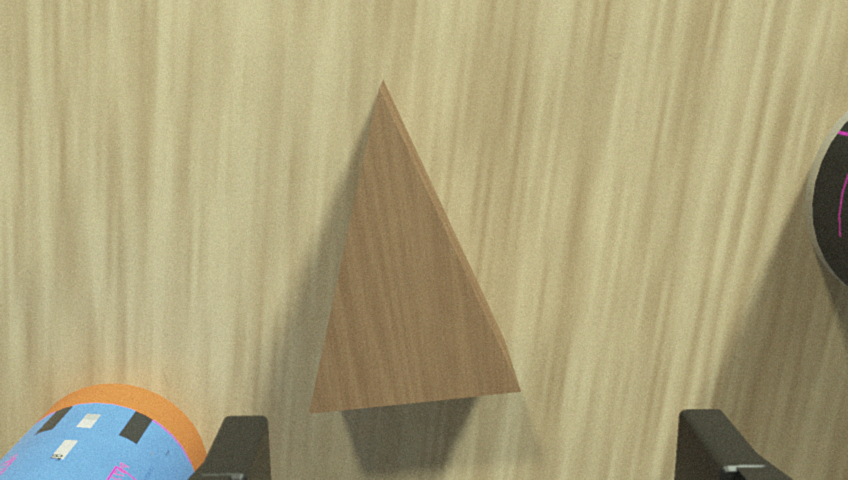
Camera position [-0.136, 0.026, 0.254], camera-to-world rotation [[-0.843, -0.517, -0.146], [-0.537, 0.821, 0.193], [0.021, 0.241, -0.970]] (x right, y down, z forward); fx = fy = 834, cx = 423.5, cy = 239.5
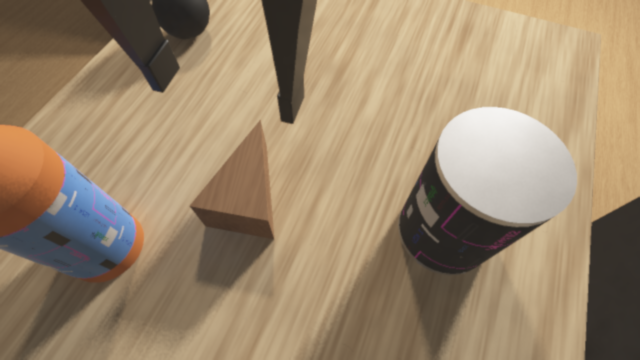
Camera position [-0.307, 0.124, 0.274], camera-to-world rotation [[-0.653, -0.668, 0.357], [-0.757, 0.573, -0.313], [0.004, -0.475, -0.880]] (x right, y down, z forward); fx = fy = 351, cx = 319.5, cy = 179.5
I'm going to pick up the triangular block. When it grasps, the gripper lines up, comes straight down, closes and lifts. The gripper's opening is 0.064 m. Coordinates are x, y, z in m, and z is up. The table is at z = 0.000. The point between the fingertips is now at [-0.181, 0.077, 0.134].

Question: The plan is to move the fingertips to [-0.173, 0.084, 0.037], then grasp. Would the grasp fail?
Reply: No.

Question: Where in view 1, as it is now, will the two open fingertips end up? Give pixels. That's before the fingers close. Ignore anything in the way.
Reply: [289, 295] and [525, 293]

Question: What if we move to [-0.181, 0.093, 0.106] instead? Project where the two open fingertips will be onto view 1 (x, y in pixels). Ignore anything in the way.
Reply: [252, 461] and [580, 456]

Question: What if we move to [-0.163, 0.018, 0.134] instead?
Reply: [373, 90] and [822, 87]
